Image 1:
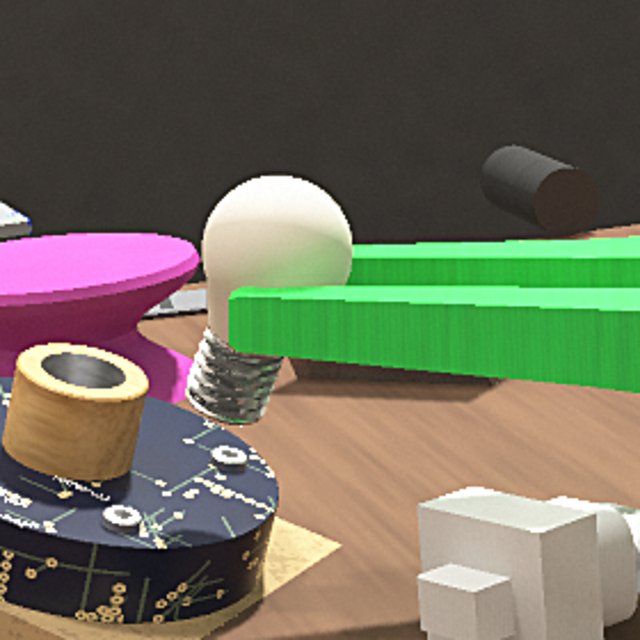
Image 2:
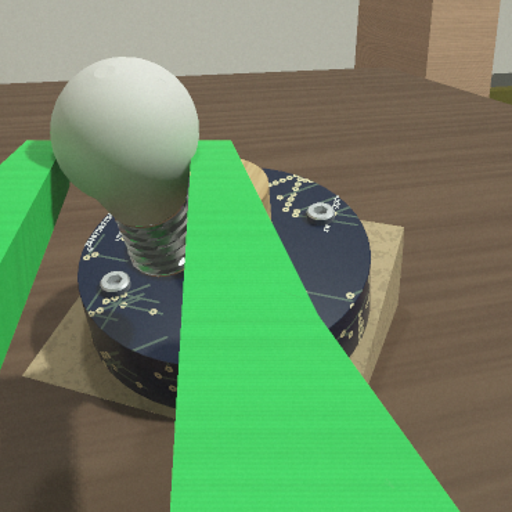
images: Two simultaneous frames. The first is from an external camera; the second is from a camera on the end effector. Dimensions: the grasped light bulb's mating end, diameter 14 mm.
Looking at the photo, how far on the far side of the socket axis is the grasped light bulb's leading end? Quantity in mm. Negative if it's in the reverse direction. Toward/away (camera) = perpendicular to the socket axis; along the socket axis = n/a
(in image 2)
-23.3

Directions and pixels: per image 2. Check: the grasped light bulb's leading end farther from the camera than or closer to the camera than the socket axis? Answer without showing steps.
closer

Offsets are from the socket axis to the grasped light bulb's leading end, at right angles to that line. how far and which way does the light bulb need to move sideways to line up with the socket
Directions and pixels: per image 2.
11.9 mm right

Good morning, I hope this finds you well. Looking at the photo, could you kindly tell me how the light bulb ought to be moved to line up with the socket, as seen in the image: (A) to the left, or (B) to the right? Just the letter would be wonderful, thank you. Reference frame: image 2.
B

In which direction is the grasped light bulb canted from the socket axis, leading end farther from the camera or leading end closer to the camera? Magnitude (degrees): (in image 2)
farther, 6 degrees

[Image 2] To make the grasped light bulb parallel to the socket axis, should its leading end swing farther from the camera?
no

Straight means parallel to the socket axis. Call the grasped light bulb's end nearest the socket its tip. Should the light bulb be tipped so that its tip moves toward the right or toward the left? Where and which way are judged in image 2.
Its tip should move toward the left.
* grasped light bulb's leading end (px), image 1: (223, 404)
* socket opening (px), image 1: (83, 370)
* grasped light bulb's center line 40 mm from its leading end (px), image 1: (298, 193)
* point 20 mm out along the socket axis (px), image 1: (105, 260)
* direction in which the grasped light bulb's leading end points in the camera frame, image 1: [-0.32, 0.84, 0.43]
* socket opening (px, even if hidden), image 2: (217, 184)
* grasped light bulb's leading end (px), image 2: (167, 250)
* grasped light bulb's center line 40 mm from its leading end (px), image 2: (106, 77)
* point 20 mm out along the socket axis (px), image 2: (207, 105)
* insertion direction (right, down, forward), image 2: [0.11, 0.84, 0.54]
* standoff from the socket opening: 3.8 mm
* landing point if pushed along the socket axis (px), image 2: (169, 265)
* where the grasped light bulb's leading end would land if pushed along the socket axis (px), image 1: (219, 424)

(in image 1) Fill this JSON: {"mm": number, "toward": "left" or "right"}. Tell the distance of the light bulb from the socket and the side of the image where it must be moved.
{"mm": 23.7, "toward": "left"}

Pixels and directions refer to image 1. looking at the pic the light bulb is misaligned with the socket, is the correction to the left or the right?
to the left
